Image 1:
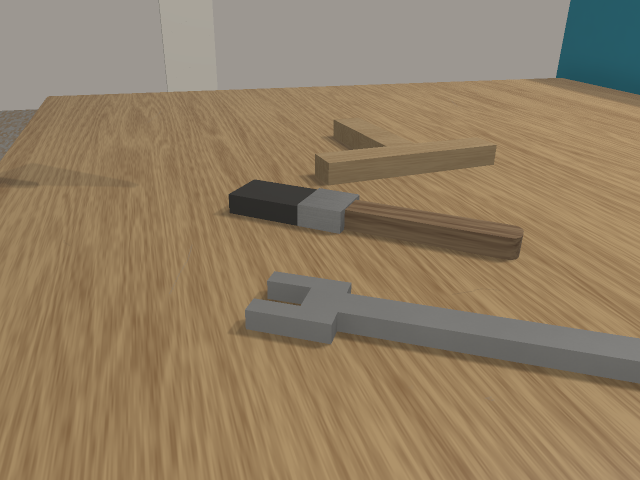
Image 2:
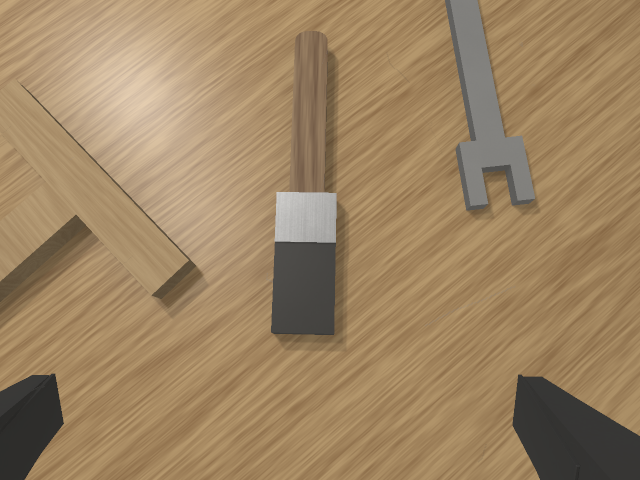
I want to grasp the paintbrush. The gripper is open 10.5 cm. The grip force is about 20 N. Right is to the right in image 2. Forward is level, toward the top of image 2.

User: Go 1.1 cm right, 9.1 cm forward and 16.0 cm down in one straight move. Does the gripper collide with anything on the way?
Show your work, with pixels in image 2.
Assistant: Path of the gripper's tip: (285, 399) to (330, 210)
Height above the table: 14.6 cm to -1.3 cm
After 16.6 cm, a finger hits the table at (429, 230).
Answer: Yes
